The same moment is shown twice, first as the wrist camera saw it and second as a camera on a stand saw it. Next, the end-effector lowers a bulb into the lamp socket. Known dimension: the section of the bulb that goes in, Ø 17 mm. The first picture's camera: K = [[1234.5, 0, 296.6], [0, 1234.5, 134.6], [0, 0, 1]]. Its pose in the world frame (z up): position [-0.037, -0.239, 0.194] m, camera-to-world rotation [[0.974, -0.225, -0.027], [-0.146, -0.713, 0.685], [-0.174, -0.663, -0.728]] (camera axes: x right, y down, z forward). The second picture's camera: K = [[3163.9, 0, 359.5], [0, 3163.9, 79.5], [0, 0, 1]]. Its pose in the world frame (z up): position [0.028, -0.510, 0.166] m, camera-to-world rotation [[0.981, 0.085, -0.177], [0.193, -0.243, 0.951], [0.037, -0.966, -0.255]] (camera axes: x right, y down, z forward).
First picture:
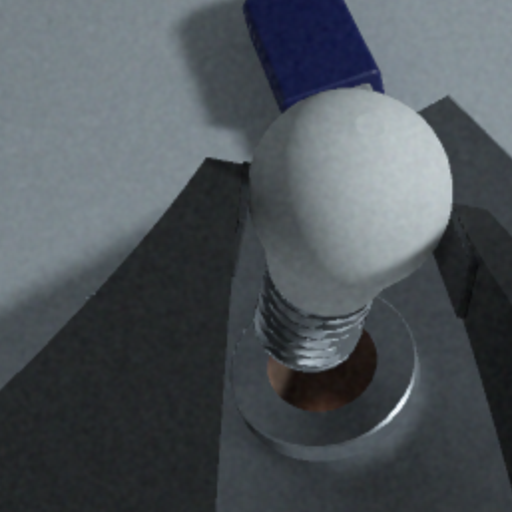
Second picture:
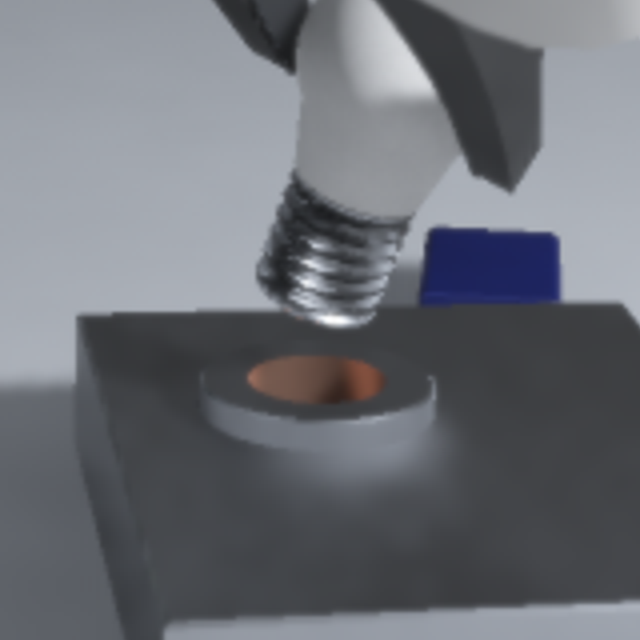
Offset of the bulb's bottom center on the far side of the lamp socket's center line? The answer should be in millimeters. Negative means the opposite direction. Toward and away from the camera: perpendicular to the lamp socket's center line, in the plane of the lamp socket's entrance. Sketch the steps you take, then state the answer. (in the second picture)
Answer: The second picture: bottom at [313, 294], lamp socket at [317, 379]
The first picture: bottom at [305, 326], lamp socket at [322, 362]
Let g be the gap along the axis, d the offset away from the second picture's camera, and s the offset to the right in the second picture
s ≈ -1.0 mm
In the second picture it looks 10.9 mm out along the axis: 0.94 g + 0.35 d = 10.9
In the first picture it looks 5.9 mm out along the axis: 0.54 g + 0.83 d + 0.09 s = 5.9
Solving: g = 11.8 mm, d = -0.4 mm
Answer: -0.4
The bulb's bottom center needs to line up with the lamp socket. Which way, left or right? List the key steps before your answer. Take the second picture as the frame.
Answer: Bottom at [313, 294], lamp socket at [317, 379]
Gap along the axis ≈ 11.8 mm
Pushed straight in, it lands at [310, 380]
Its miss has a component of 7.3 px left
Scale that way ≈ 7.68 px/mm
Offset = 7.3 / 7.68 = 1.0 mm
Answer: Right
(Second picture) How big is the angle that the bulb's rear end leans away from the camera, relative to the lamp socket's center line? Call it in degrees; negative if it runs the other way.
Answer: -9
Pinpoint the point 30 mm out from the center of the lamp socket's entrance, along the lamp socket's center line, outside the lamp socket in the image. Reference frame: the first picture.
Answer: [289, 252]
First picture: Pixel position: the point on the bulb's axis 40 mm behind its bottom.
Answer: [357, 166]
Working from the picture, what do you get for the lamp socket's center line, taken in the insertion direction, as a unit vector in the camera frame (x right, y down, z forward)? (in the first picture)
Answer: [0.17, 0.66, 0.73]
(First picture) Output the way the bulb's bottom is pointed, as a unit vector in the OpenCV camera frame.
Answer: [-0.16, 0.64, 0.75]
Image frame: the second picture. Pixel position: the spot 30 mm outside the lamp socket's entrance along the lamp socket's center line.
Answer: [325, 158]
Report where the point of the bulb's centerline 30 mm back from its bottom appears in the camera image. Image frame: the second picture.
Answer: [392, 94]
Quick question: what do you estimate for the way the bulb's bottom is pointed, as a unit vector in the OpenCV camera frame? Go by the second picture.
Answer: [-0.34, 0.86, 0.38]
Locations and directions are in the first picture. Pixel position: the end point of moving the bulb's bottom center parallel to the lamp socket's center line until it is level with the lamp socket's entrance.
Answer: [317, 366]
